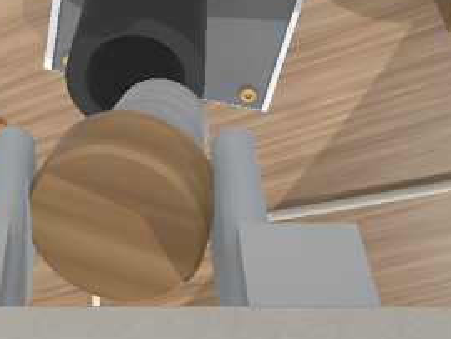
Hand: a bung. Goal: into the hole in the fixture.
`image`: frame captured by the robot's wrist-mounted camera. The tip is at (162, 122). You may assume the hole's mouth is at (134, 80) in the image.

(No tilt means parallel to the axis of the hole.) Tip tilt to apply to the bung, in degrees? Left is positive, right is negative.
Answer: +10°
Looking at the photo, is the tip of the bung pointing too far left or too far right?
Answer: It's pointing too far right.
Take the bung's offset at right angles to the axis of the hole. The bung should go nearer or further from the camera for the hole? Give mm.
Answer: Further, 1 mm.
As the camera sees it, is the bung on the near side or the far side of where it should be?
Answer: the near side
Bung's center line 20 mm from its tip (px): (139, 171)
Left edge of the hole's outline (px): (84, 73)
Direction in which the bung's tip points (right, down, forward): [0.25, -0.46, 0.85]
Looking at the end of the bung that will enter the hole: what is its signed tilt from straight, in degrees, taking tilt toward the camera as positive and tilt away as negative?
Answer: -6°
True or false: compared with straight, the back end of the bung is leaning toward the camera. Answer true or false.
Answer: true
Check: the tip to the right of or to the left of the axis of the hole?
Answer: Right
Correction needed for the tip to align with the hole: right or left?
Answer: Left
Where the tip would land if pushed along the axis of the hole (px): (166, 78)
